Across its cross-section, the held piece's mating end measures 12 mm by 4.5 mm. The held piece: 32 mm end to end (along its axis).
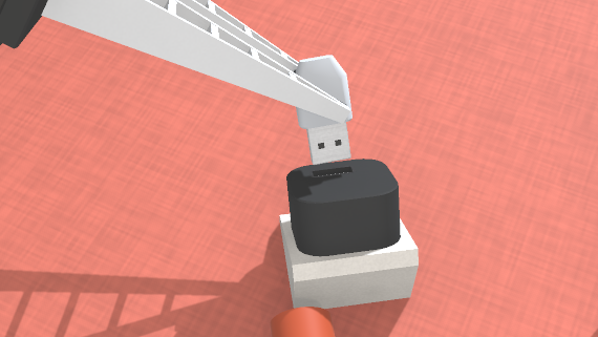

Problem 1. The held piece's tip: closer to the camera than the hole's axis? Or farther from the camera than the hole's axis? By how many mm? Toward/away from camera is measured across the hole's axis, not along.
2.4 mm closer
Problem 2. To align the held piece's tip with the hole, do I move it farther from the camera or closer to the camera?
Farther
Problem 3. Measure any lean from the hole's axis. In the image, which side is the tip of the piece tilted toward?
Right
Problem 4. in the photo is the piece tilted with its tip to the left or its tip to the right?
right
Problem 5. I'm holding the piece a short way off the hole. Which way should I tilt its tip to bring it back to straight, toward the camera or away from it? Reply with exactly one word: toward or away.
away
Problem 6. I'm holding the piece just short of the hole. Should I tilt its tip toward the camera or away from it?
Away from the camera.
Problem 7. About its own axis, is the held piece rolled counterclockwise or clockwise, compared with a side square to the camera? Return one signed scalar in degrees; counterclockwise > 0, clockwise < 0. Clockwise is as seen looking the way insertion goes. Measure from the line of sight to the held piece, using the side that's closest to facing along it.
6
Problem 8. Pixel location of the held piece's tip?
(331, 160)
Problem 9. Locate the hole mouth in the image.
(332, 171)
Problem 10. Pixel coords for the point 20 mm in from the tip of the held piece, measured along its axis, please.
(321, 97)
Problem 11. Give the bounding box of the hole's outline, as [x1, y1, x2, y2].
[311, 166, 353, 176]
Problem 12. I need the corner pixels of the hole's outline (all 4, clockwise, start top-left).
(311, 171), (350, 166), (353, 171), (314, 176)
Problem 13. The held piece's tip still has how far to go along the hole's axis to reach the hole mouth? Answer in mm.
4.8 mm
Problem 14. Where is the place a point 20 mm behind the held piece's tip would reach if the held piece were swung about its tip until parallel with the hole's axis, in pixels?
(326, 97)
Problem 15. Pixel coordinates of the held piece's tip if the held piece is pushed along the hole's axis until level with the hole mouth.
(332, 174)
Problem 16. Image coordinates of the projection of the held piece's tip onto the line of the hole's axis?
(331, 157)
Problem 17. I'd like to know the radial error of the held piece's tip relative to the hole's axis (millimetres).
2.4
